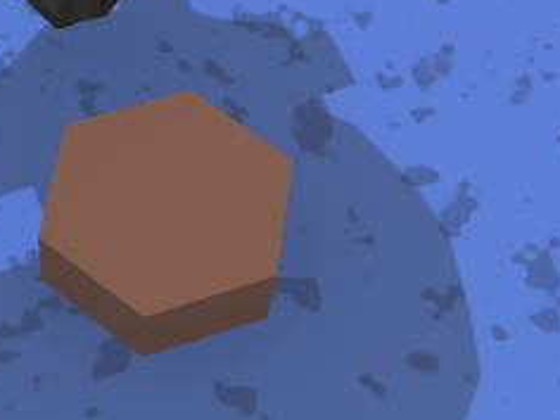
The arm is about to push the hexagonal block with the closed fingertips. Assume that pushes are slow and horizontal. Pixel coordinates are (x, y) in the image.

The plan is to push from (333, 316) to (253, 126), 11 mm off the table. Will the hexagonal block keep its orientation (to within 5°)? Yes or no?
No
